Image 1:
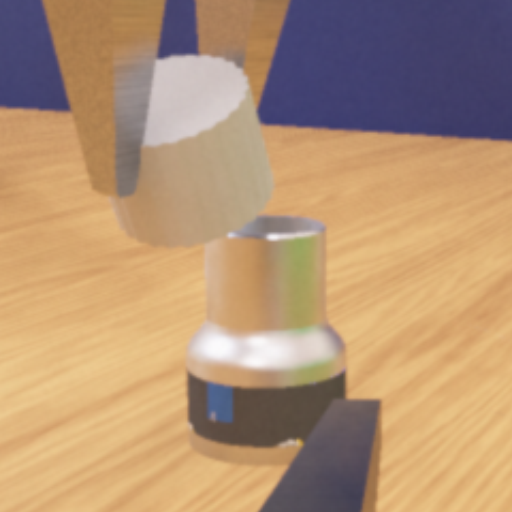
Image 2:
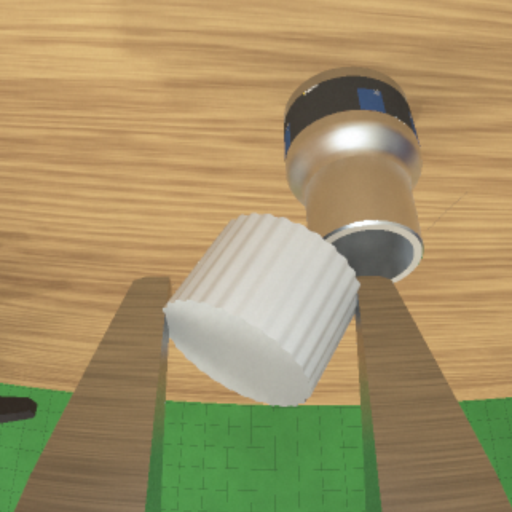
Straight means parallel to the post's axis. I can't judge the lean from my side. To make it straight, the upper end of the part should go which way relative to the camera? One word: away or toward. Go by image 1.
away
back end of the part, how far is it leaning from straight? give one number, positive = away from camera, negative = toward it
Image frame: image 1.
-26°
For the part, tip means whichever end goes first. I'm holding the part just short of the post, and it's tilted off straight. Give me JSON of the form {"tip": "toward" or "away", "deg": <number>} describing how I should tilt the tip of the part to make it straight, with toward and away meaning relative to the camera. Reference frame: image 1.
{"tip": "toward", "deg": 26}
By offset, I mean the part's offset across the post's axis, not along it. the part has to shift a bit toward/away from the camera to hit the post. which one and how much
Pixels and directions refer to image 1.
away, 13 mm
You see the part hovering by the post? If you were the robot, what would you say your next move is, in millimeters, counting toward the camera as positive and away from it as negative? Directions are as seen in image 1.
-13 mm
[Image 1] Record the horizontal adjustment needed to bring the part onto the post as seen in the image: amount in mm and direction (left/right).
14 mm right
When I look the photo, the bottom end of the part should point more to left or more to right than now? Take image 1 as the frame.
left
